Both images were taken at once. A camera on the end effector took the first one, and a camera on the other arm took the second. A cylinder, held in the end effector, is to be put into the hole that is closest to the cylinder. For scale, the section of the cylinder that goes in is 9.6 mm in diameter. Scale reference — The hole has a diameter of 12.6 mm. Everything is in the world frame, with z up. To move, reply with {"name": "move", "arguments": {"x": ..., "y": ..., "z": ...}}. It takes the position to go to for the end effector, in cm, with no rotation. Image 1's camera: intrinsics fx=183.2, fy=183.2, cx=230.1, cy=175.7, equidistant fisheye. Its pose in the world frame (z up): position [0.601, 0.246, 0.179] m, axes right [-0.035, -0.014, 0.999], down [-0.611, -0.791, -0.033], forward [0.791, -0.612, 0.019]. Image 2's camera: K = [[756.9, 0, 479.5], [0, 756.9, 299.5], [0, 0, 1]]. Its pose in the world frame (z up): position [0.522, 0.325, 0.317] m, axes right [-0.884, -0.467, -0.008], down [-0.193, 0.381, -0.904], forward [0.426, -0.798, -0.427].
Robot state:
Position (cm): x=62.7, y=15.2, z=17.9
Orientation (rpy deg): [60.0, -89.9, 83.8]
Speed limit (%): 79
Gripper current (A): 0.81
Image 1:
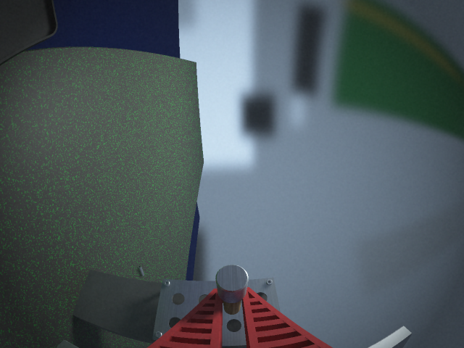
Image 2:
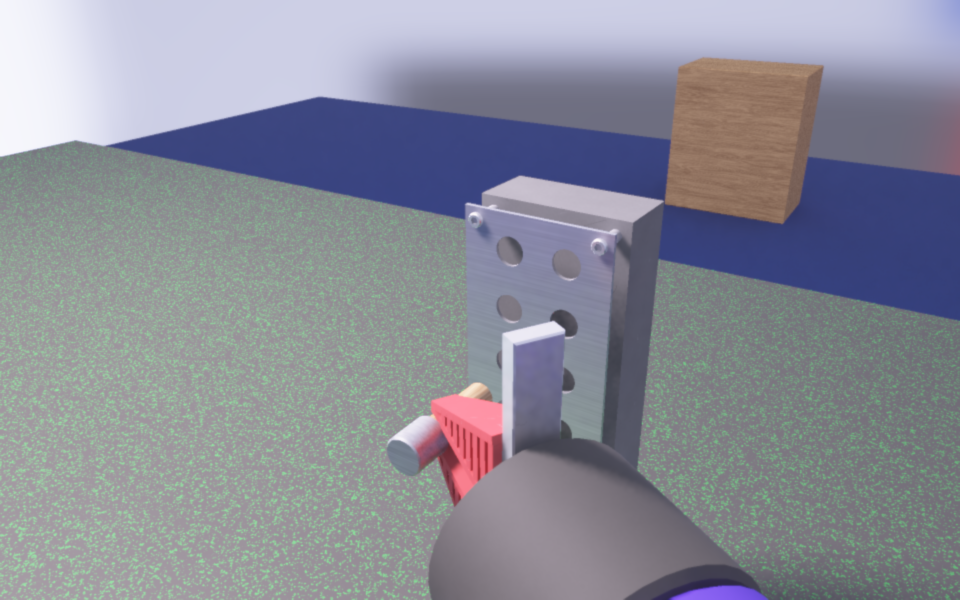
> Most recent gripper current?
0.81 A
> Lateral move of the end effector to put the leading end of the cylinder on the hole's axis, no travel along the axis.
{"name": "move", "arguments": {"x": 62.8, "y": 15.2, "z": 18.0}}
